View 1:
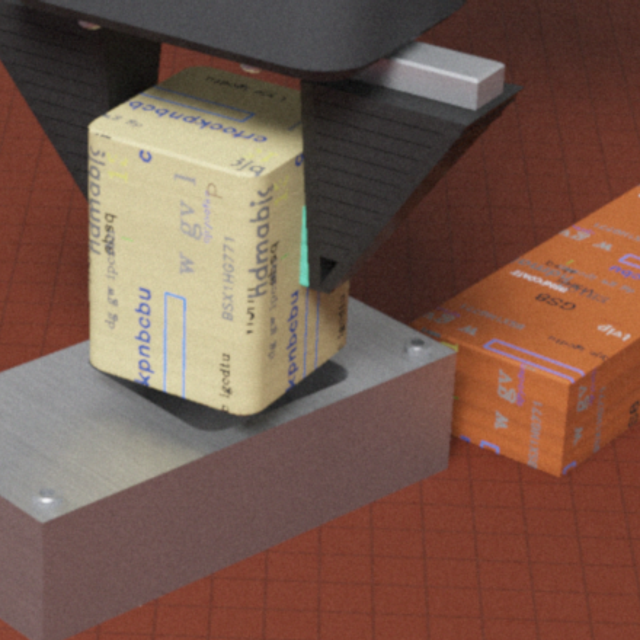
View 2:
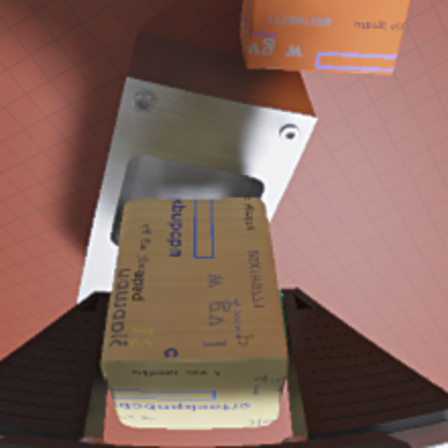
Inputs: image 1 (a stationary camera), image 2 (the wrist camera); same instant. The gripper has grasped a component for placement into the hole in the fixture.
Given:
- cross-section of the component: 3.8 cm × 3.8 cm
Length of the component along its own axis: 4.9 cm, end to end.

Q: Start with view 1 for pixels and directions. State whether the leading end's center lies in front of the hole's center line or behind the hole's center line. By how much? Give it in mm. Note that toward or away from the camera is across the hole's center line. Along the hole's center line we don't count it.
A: 6.3 mm in front
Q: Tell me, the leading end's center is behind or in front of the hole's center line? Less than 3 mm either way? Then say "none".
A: in front
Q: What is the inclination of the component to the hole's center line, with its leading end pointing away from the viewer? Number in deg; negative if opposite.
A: 0
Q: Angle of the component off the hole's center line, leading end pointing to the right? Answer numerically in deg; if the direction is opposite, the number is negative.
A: 0
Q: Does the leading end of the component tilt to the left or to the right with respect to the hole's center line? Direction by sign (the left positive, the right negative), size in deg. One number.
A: 0
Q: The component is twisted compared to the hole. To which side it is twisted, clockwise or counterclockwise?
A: Counterclockwise
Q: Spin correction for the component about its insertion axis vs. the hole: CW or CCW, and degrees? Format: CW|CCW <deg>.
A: CW 16
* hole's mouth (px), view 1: (218, 367)
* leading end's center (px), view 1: (219, 353)
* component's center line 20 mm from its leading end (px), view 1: (221, 259)
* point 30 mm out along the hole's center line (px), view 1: (222, 228)
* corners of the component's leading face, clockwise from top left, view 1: (85, 365), (191, 292), (350, 341), (249, 419)
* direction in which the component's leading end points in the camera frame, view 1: [-0.02, 0.86, 0.50]
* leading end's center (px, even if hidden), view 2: (196, 244)
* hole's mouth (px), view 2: (184, 216)
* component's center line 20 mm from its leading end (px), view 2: (196, 300)
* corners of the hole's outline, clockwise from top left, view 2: (130, 151), (270, 179), (229, 267), (107, 245)
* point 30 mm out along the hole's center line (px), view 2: (182, 298)
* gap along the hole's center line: 6.5 mm
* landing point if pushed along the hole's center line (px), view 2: (196, 228)
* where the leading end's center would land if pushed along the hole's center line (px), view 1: (218, 382)
